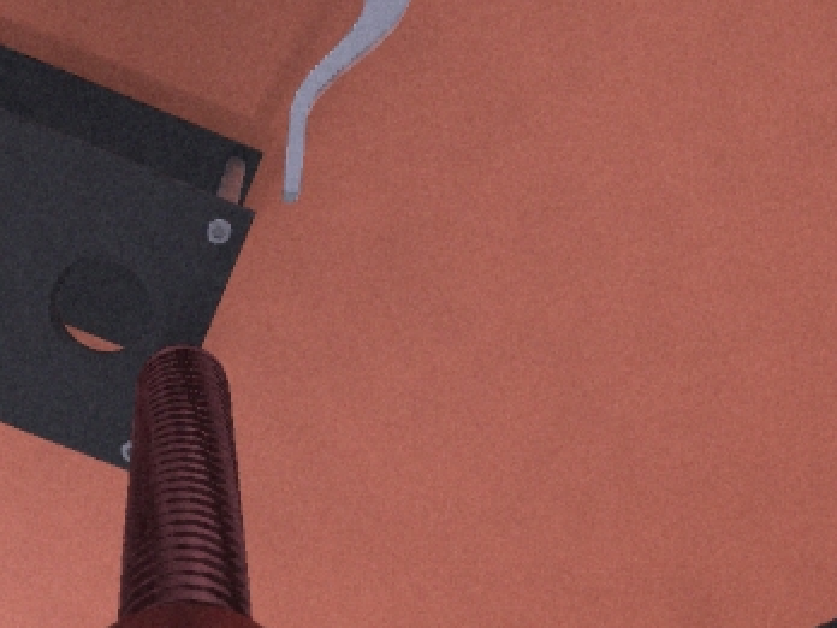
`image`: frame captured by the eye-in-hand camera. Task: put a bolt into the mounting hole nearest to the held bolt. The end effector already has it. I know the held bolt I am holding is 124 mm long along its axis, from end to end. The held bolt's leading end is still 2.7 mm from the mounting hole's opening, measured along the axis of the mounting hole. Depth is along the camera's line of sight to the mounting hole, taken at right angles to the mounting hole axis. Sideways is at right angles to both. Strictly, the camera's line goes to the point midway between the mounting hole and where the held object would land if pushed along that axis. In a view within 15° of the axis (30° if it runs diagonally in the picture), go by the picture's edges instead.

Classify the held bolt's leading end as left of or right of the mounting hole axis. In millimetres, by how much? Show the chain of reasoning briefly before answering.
Tip at [182, 386], mounting hole at [102, 310]
Gap along the axis ≈ 2.7 mm
Pushed straight in, it lands at [183, 381]
Its miss has a component of 100.8 px right
Scale that way ≈ 4.72 px/mm
Offset = 100.8 / 4.72 = 21.4 mm
=> 21.4 mm right
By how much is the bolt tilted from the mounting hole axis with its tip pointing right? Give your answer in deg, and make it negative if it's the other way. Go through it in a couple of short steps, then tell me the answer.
Tip at [182, 386]
50 mm back along its center line: [183, 494]
If it were straight, that would be at [158, 484]
The difference has a component of 27.3 px right
At about 5.73 px/mm, that's 27.3 / 5.73 = 4.8 mm
Its rear end leans asin(4.8 / 50) = 6° that way, so its tip points left
=> -6
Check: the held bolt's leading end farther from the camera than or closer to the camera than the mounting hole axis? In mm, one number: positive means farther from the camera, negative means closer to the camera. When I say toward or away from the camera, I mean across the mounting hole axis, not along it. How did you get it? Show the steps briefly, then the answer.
Tip at [182, 386], mounting hole at [102, 310]
Gap along the axis ≈ 2.7 mm
Pushed straight in, it lands at [183, 381]
Its miss has a component of 38.0 px farther from the camera
Scale that way ≈ 4.49 px/mm
Offset = 38.0 / 4.49 = 8.5 mm
=> 8.5
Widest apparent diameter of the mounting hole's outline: 98 px
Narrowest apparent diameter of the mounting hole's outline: 92 px
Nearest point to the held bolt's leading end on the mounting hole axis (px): [100, 313]
